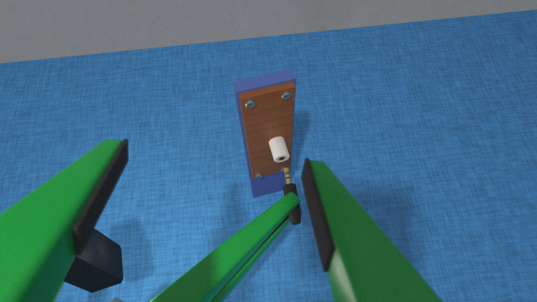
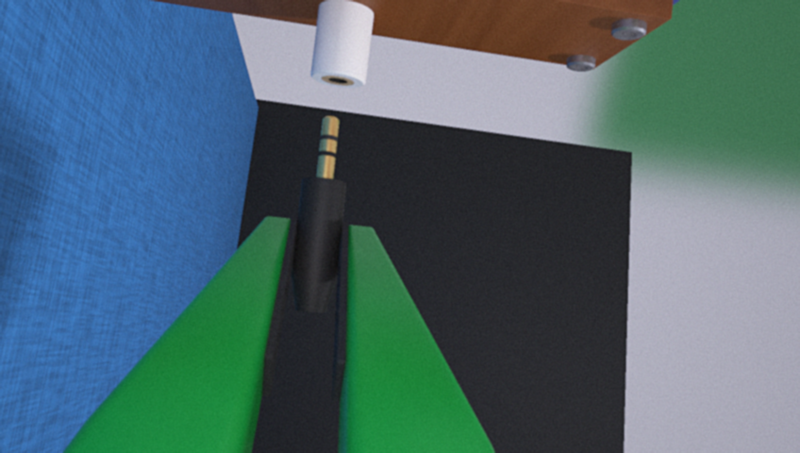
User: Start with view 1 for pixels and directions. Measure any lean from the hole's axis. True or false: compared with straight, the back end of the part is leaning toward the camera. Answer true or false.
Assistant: true
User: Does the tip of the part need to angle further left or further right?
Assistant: Further left
